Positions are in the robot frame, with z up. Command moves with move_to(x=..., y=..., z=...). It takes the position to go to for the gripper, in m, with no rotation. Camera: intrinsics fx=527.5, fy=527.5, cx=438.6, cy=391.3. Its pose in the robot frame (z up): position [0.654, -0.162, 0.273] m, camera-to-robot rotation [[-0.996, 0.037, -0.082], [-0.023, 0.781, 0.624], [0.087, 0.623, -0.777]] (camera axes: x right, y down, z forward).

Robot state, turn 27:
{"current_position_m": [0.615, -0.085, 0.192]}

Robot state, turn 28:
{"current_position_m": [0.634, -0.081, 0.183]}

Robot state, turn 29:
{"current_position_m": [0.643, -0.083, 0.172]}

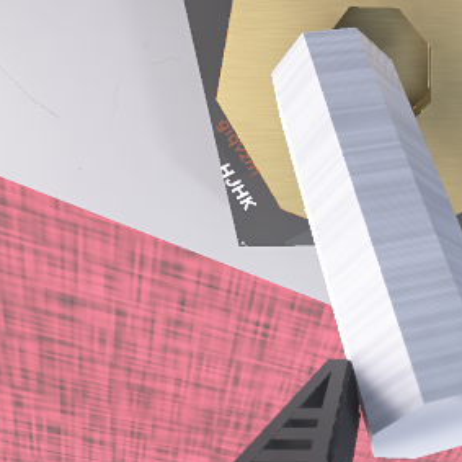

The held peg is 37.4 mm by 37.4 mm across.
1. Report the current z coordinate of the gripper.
0.172 m
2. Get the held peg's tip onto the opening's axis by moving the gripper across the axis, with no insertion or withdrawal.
move_to(x=0.630, y=-0.085, z=0.172)
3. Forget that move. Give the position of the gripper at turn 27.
[0.615, -0.085, 0.192]
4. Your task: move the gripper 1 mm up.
move_to(x=0.643, y=-0.083, z=0.173)
